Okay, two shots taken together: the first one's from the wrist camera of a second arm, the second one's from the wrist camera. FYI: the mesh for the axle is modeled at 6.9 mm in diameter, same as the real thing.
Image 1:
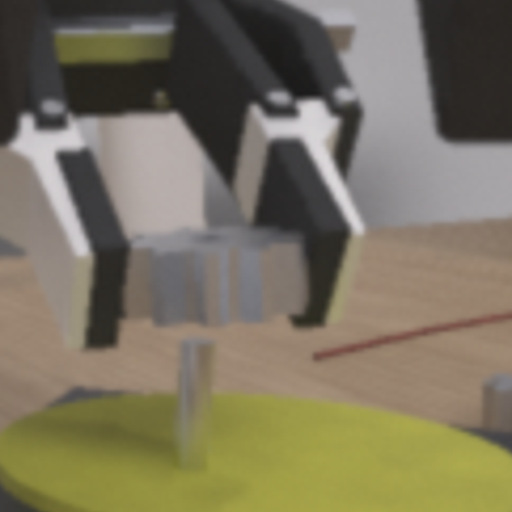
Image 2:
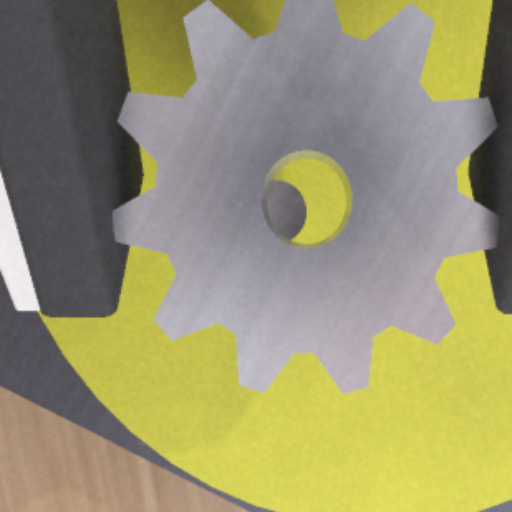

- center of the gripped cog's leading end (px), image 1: [211, 309]
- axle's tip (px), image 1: [198, 341]
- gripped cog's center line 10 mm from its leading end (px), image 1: [210, 258]
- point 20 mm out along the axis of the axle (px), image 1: [204, 240]
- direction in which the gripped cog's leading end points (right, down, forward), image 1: [0.03, 0.95, 0.32]
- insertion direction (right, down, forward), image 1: [-0.06, 0.95, 0.29]
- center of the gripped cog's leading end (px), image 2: [306, 201]
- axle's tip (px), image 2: [277, 212]
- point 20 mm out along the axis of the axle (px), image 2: [291, 213]
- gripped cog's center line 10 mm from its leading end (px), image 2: [306, 200]
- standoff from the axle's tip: 6.3 mm
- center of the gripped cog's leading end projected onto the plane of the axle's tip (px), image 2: [301, 202]
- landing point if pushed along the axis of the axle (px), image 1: [209, 340]

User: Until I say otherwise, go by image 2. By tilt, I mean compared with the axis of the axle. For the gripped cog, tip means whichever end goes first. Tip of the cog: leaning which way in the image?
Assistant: Right

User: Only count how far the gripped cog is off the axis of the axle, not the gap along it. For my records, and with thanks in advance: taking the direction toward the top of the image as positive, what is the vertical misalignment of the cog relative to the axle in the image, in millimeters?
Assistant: +1.1 mm

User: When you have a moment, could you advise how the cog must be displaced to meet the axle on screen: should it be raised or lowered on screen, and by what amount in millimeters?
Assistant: Lowered, 1.1 mm
